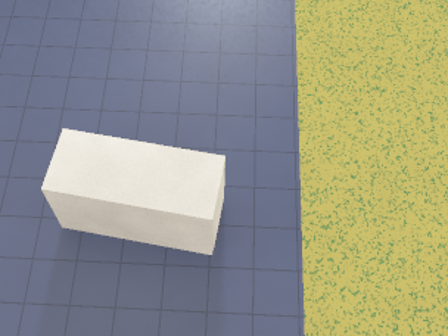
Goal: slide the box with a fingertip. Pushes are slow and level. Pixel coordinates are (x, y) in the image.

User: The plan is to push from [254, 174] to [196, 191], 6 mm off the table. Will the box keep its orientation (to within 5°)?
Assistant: No.
